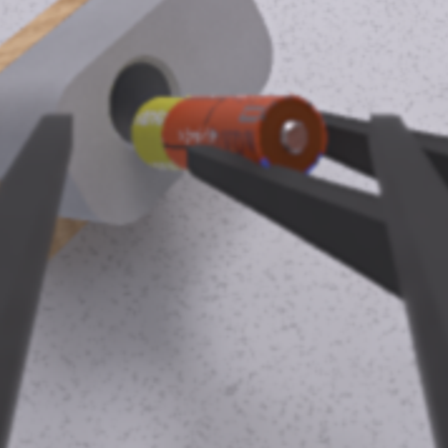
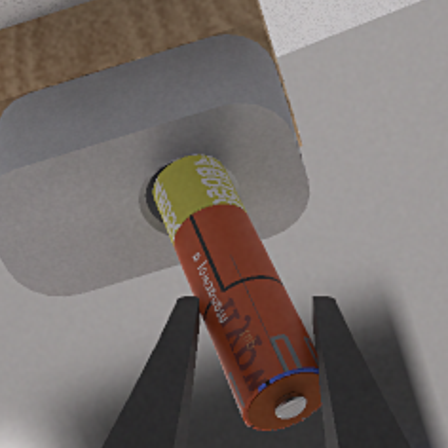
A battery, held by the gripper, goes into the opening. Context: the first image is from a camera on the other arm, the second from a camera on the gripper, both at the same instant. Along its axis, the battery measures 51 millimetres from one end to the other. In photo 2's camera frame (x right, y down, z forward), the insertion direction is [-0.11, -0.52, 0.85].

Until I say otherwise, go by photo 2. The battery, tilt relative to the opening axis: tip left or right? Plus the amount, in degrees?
Left, 14°
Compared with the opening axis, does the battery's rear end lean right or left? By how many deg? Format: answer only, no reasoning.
Right, 14°
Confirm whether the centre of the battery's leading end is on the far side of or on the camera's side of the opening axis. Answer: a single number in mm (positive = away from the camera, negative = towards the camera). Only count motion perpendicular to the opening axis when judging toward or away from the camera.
-6.2
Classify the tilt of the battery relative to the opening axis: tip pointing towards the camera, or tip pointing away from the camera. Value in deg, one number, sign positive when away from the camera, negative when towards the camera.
-7
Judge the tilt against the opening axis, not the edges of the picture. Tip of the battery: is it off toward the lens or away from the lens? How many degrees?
Toward the lens, 7°
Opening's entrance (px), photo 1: (145, 103)
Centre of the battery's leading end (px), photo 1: (162, 132)
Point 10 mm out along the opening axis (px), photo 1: (177, 104)
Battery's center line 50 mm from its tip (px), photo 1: (292, 136)
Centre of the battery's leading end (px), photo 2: (189, 182)
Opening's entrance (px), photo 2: (190, 198)
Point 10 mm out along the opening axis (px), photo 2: (192, 231)
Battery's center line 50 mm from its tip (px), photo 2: (288, 401)
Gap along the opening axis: 3.1 mm
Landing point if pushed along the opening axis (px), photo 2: (188, 173)
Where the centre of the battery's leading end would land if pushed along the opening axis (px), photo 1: (152, 132)
